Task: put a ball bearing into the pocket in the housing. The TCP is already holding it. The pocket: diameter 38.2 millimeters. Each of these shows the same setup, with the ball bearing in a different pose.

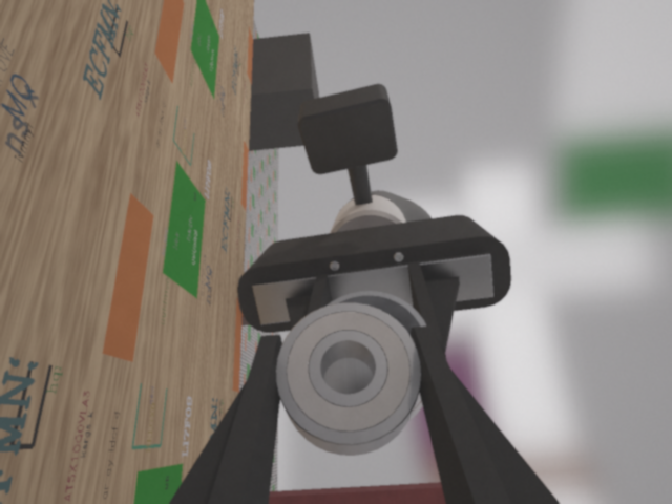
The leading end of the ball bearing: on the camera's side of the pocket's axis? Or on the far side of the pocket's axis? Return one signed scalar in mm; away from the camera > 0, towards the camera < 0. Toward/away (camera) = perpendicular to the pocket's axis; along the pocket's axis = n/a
-12.7
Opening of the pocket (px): (365, 347)
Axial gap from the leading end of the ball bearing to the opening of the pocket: 11.2 mm

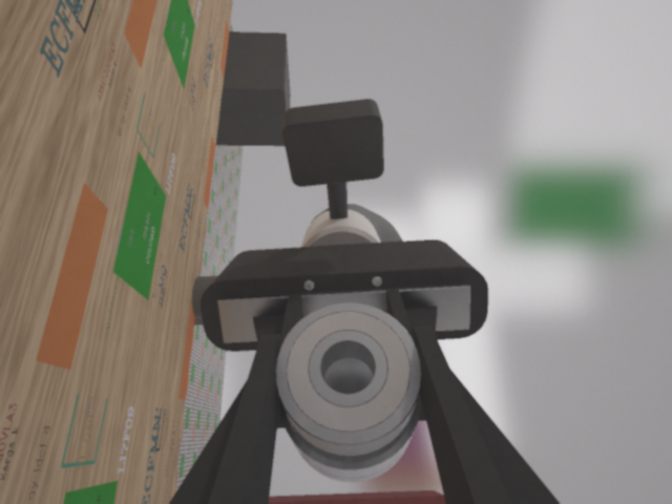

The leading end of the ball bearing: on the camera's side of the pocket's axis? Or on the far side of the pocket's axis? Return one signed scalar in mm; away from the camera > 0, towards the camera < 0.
0.0
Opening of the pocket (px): (349, 389)
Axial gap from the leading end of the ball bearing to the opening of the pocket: 6.4 mm

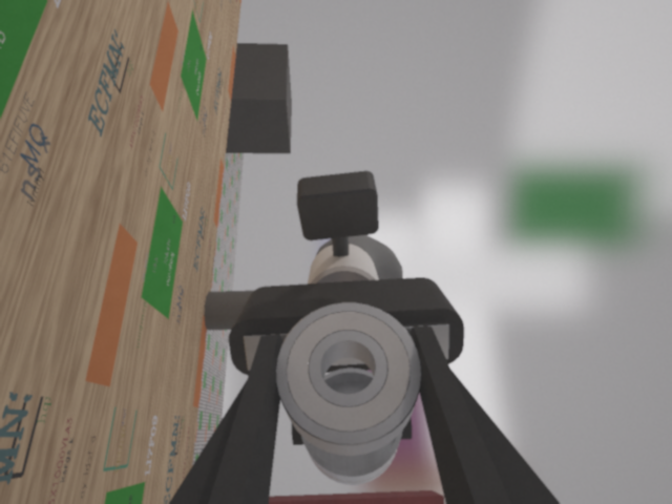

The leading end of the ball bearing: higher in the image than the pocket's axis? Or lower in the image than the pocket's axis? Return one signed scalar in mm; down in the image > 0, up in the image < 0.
5.8
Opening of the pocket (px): (350, 418)

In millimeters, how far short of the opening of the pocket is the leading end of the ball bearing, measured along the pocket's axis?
Can't tell exactly when looking along the axis: about 45 to 64 mm. A side view would help.

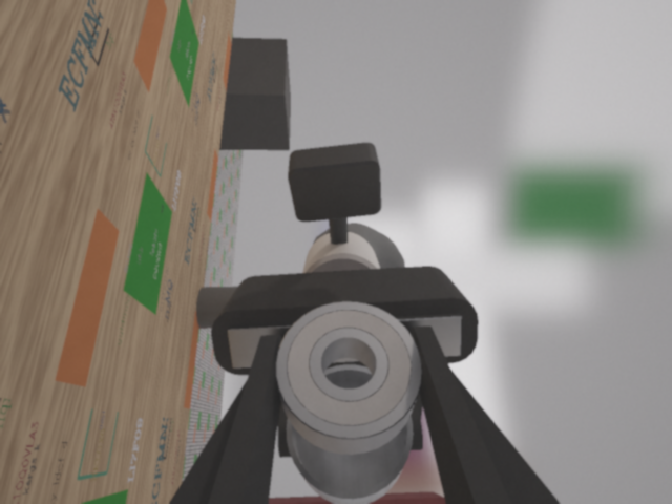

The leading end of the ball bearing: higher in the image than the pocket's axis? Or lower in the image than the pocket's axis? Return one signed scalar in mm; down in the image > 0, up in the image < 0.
-4.0
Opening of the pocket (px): (349, 425)

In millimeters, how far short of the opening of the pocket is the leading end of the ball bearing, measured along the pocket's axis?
Can't tell exactly when looking along the axis: about 19 to 34 mm. A side view would help.

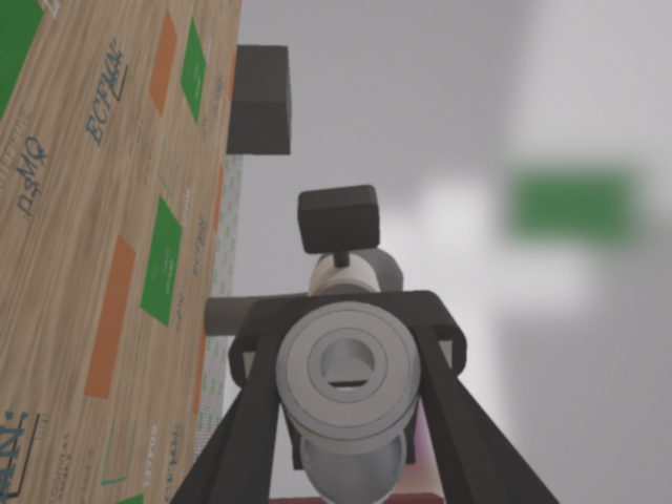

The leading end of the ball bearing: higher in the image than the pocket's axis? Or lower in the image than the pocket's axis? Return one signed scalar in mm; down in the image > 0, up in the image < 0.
-3.5
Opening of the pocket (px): (353, 444)

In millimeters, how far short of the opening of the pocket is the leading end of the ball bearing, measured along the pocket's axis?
Can't tell exactly when looking along the axis: about 48 to 67 mm. A side view would help.

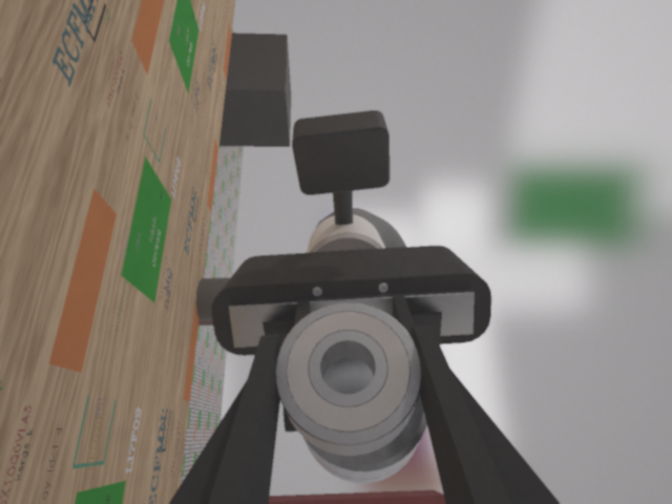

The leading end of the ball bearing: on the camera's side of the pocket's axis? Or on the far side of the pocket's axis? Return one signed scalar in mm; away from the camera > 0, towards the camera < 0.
-0.7
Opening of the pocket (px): (361, 395)
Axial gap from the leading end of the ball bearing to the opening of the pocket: 13.7 mm

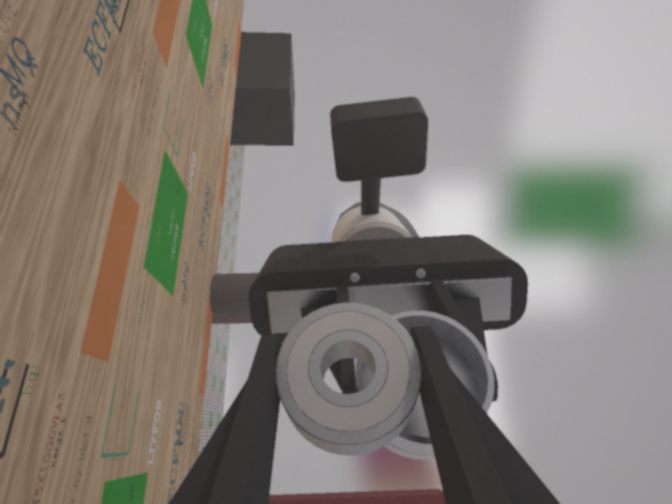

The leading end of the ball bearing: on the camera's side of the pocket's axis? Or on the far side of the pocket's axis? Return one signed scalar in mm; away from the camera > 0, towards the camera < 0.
-11.9
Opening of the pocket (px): (423, 370)
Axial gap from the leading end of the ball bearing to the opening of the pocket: 10.6 mm

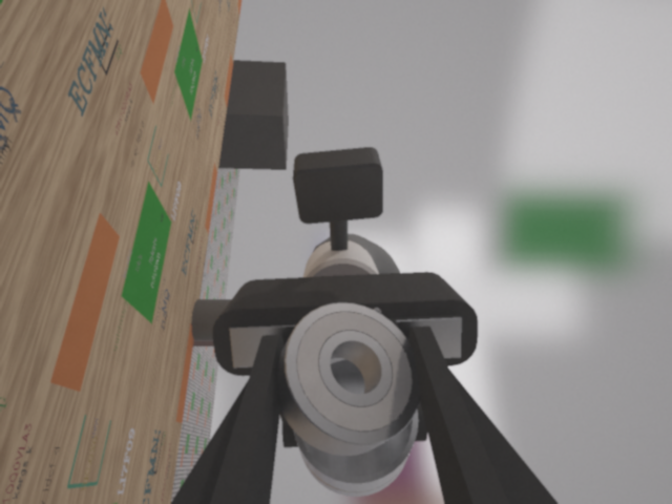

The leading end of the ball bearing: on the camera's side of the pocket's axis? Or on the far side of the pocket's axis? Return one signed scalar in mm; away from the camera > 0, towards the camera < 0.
-1.1
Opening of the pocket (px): (354, 412)
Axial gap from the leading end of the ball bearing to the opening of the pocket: 28.3 mm
